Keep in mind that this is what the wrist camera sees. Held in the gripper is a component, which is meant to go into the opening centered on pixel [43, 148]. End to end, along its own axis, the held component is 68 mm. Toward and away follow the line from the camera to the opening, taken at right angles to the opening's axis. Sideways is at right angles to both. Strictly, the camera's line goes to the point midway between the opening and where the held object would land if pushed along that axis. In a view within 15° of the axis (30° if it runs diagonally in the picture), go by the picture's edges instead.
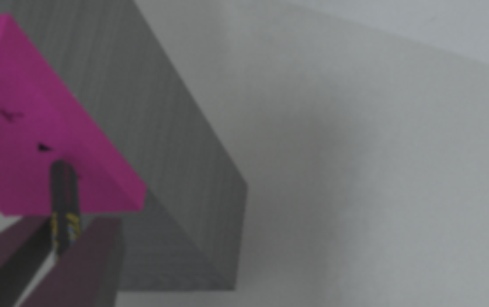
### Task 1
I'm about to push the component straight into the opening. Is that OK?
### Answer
No. Tilt the component's back end 10° to the left and 26° away from the viewer, pivoting on its tip. Turn it 8° anticlockwise, as seen from its back end. Move the component 5.1 mm to the left and 2.0 mm toward the viewer. Then slide it straight in.
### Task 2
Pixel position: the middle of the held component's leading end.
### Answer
(62, 163)
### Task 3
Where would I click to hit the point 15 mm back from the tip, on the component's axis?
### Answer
(65, 207)
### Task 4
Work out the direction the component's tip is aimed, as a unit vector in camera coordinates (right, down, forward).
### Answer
[-0.32, -0.69, 0.65]
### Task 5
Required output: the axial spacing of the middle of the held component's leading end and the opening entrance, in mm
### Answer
1.7
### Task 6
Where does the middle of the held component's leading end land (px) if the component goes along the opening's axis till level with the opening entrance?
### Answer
(64, 157)
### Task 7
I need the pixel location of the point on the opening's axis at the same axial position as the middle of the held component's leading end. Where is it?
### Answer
(42, 154)
